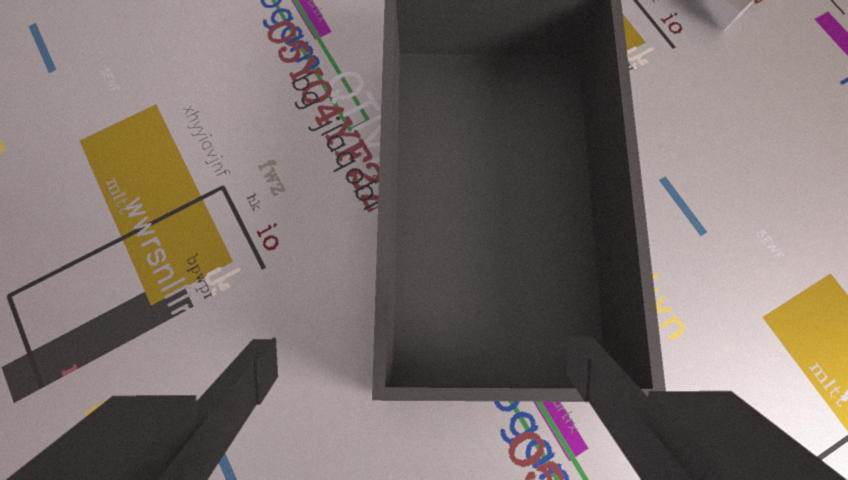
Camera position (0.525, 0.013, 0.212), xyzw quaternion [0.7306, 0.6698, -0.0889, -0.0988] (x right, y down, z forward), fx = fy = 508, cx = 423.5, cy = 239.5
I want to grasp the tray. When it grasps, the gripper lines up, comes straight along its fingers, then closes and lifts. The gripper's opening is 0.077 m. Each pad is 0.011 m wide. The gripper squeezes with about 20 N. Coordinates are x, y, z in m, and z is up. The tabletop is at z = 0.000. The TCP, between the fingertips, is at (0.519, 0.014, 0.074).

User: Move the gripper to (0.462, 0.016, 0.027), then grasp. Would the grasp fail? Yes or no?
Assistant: No

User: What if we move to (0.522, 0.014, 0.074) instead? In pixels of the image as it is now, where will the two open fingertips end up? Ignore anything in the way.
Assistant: (277, 369) and (569, 367)

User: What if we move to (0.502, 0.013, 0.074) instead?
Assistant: (273, 295) and (554, 293)

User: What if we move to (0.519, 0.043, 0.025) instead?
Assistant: (395, 355) and (609, 353)

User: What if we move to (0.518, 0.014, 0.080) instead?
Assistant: (270, 352) and (573, 350)

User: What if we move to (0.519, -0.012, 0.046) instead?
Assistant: (220, 367) and (463, 366)

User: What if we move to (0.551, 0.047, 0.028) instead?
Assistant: (415, 449) and (643, 447)
